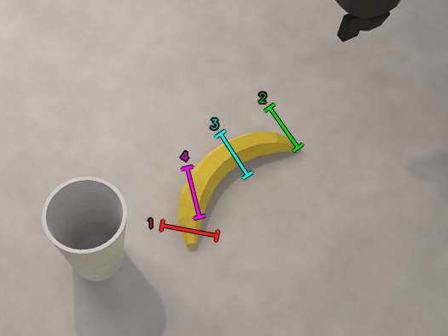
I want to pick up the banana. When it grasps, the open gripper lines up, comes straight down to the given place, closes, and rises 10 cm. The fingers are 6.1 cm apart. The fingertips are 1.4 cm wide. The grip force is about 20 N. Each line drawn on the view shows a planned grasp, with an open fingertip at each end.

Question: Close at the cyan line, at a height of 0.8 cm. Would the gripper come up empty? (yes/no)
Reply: no
